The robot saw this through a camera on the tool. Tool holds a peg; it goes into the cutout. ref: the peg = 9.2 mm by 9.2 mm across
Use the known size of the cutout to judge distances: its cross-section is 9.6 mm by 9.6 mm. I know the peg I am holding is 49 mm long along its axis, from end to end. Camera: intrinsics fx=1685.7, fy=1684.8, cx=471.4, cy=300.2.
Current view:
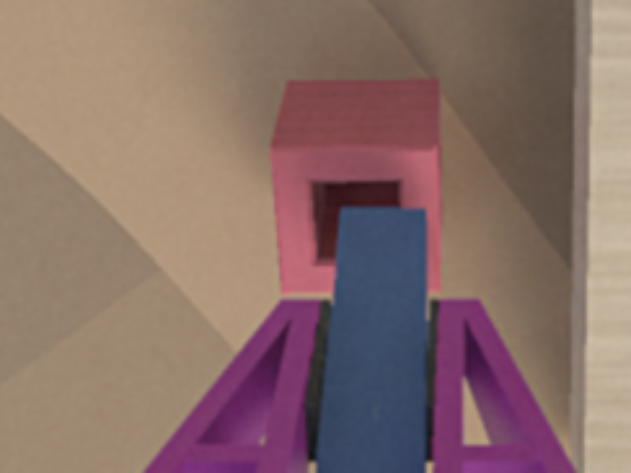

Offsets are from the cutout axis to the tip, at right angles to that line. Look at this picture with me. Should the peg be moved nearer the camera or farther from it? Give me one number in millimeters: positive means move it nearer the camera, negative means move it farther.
+1.3 mm

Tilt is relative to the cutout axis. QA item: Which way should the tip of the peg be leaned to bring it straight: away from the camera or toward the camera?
The tip should be leaned 3° away from the camera.

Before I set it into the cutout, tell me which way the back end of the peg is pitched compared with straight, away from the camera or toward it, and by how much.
Away from the camera by 3°

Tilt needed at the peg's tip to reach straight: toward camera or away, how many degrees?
Away, 3°

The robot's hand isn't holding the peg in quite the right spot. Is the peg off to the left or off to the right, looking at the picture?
It's off to the right.

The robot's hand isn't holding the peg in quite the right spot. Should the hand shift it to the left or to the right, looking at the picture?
It should shift it to the left.

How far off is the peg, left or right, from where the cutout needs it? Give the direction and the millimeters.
3.3 mm right
